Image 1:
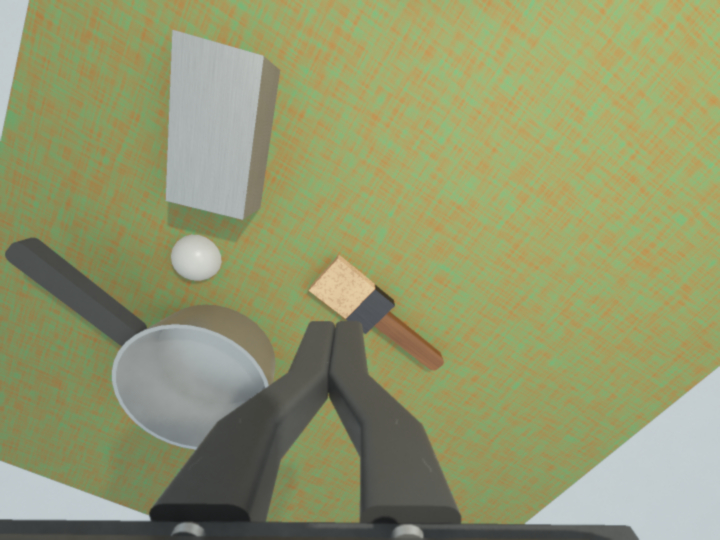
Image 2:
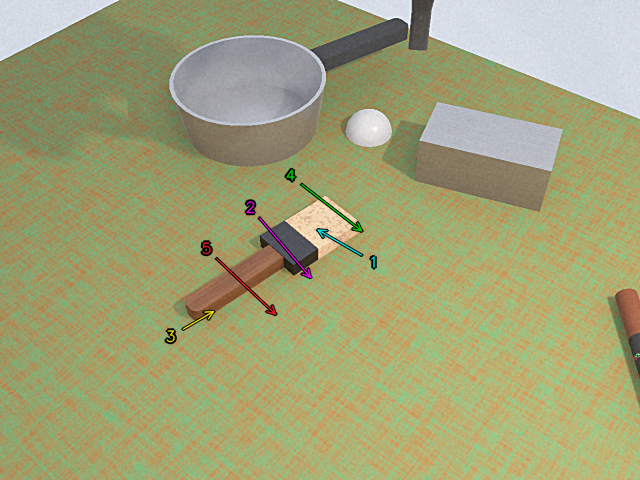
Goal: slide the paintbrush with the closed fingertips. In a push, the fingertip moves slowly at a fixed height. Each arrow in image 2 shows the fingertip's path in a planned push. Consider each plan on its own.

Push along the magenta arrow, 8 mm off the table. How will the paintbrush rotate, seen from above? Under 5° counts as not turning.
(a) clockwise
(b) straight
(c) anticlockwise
a

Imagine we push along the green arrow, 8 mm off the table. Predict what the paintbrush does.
It slides, and turns clockwise by about 35° (seen from above).
